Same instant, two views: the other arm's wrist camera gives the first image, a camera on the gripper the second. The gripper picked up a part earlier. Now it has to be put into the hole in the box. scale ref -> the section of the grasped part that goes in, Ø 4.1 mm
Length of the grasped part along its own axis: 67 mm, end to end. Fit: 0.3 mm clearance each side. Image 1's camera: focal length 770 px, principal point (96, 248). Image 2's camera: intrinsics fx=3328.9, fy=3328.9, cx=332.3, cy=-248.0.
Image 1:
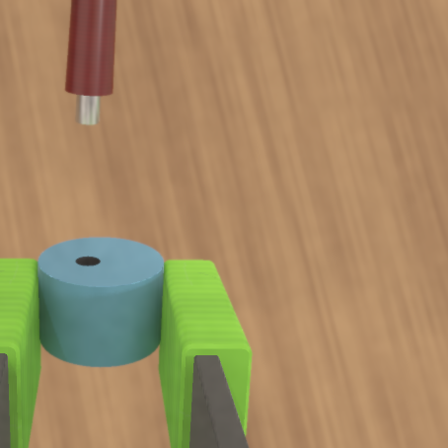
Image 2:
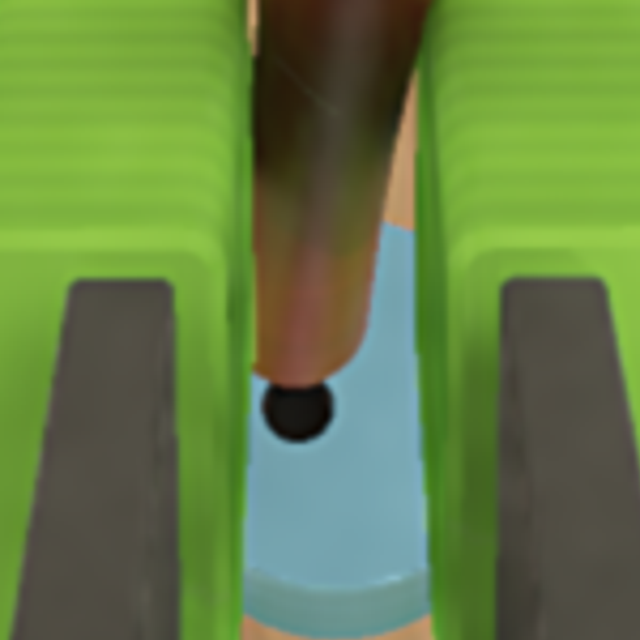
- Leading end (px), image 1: (87, 122)
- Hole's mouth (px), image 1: (87, 261)
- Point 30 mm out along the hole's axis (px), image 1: (88, 99)
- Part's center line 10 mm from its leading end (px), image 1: (90, 61)
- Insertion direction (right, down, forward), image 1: [-0.01, 0.93, 0.38]
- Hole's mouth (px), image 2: (298, 406)
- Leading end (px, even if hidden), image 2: (289, 339)
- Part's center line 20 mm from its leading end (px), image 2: (307, 223)
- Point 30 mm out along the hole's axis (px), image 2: (293, 258)
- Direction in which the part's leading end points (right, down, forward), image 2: [-0.06, 0.44, 0.90]
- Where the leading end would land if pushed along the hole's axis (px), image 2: (293, 463)
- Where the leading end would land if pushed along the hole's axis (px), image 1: (86, 268)

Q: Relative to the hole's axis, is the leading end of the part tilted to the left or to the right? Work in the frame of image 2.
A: Left

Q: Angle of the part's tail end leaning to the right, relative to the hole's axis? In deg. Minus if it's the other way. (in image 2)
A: 3

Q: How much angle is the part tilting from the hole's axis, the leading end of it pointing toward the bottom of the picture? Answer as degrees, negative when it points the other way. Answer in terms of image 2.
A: 0

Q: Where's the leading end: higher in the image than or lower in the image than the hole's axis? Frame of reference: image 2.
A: Lower

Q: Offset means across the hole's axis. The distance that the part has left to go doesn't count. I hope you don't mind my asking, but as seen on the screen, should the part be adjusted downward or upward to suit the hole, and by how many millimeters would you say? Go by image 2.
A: Upward, 4 mm

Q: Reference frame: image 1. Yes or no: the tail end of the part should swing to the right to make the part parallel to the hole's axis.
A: No

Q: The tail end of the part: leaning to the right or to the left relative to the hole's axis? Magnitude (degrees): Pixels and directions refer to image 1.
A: 3° right
